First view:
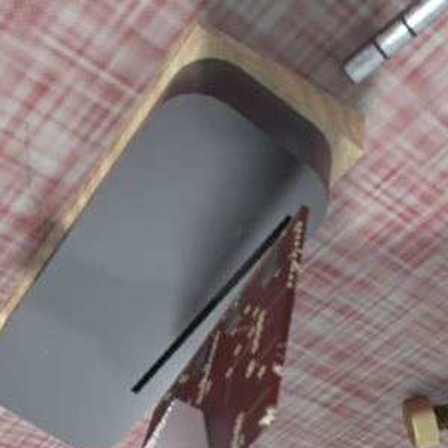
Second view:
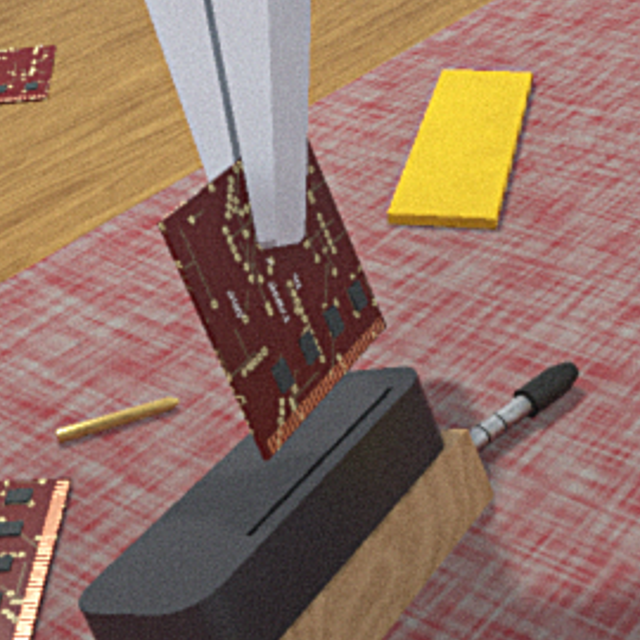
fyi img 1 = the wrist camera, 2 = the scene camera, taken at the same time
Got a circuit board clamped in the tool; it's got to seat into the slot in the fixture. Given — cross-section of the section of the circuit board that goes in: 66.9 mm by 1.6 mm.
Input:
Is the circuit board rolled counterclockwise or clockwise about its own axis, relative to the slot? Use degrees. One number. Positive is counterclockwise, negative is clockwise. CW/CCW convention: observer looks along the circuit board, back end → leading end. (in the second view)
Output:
6
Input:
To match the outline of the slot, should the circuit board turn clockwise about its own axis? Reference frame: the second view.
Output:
Yes
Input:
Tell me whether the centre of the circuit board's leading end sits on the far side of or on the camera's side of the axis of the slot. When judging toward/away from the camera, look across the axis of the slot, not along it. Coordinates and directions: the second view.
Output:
Far side
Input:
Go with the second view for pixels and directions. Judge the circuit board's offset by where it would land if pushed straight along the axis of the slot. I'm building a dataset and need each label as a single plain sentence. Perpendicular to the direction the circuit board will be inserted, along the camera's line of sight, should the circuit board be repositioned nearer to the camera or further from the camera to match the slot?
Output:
It should be repositioned nearer to the camera.
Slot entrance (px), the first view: (205, 313)
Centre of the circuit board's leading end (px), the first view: (224, 318)
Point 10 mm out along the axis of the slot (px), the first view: (198, 337)
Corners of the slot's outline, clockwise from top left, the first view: (285, 216), (293, 222), (138, 392), (131, 388)
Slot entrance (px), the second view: (324, 456)
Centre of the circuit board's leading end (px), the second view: (329, 389)
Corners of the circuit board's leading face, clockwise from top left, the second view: (380, 329), (385, 329), (271, 458), (266, 458)
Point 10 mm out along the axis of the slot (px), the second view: (310, 421)
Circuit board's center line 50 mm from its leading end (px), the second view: (253, 214)
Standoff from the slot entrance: 13.0 mm
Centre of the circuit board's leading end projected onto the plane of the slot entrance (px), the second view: (348, 433)
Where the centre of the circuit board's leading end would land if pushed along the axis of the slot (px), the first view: (232, 286)
